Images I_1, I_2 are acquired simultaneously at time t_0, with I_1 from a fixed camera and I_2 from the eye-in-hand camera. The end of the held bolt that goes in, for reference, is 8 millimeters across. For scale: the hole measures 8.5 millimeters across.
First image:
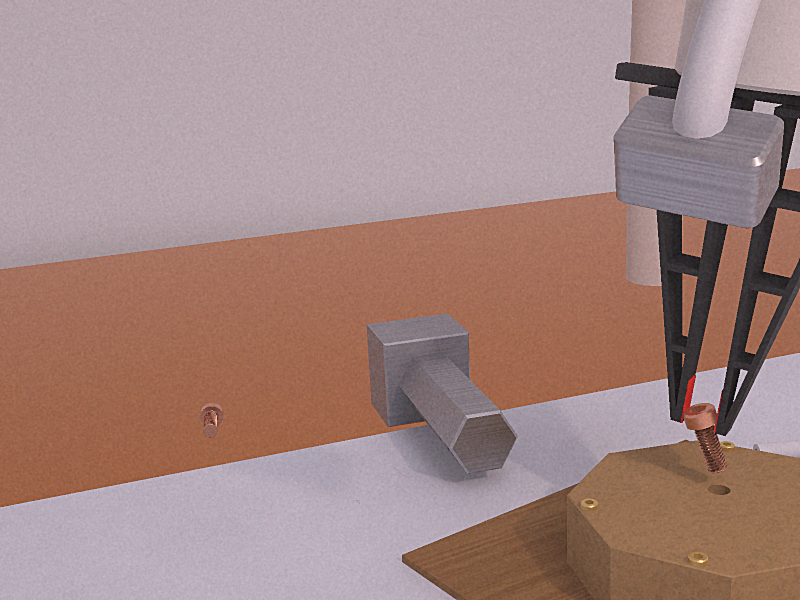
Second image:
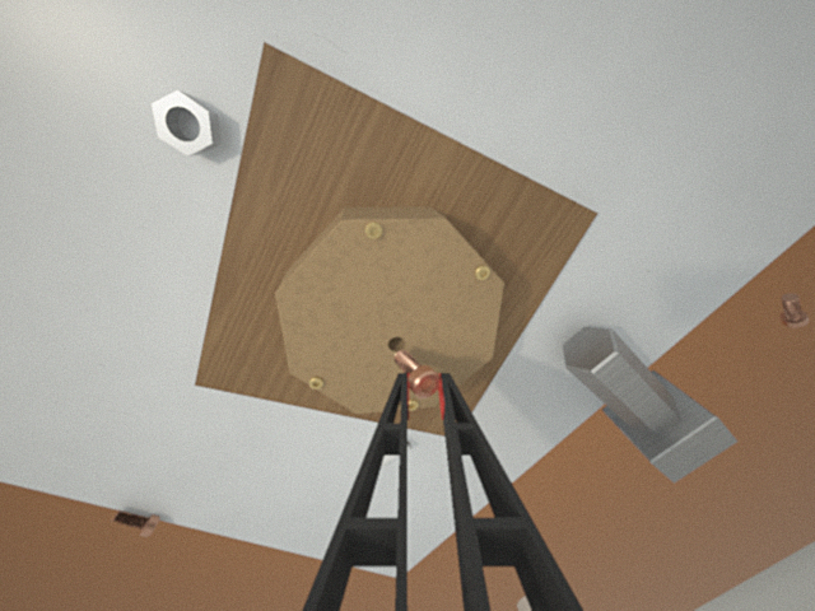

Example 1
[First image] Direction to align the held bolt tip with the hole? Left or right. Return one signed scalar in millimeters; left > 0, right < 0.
-0.8
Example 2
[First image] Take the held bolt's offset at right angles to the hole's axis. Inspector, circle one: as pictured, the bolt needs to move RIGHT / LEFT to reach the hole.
Right
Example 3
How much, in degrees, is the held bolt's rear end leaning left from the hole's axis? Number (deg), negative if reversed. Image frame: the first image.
18.2
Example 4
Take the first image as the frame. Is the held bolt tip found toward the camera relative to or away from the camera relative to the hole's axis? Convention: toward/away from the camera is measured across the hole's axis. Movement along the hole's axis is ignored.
away
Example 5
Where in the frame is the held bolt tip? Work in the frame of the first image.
[717, 468]
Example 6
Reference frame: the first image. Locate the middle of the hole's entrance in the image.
[719, 489]
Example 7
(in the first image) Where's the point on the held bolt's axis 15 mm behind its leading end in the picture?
[706, 434]
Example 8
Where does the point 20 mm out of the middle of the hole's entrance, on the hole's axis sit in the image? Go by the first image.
[720, 442]
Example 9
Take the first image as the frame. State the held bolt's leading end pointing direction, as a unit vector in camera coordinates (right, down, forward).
[0.35, 0.92, 0.19]
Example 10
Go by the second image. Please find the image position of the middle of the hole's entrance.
[396, 344]
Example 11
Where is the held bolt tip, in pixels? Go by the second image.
[401, 357]
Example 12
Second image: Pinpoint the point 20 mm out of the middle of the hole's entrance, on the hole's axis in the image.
[401, 369]
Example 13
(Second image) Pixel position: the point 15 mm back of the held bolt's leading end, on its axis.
[416, 372]
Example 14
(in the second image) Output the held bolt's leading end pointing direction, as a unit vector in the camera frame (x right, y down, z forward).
[-0.43, -0.32, 0.85]
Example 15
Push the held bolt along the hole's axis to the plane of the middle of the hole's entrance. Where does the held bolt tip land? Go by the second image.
[399, 347]
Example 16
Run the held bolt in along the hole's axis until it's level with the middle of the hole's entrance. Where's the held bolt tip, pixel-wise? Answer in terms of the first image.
[716, 486]
